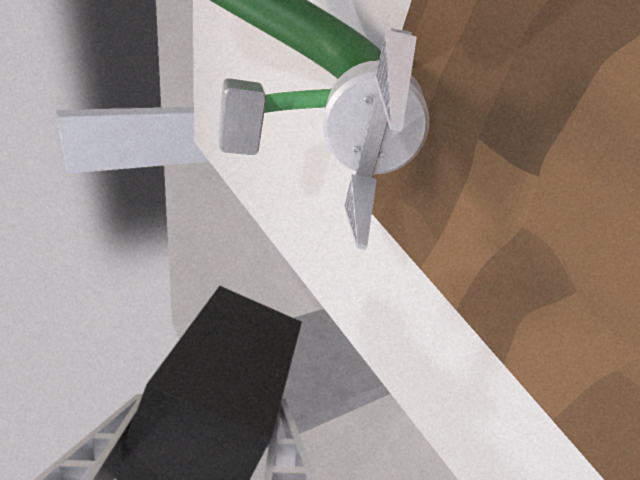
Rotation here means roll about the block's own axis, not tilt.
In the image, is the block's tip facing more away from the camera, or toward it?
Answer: away
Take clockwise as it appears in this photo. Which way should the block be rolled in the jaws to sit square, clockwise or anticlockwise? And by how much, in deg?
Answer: anticlockwise, 21°
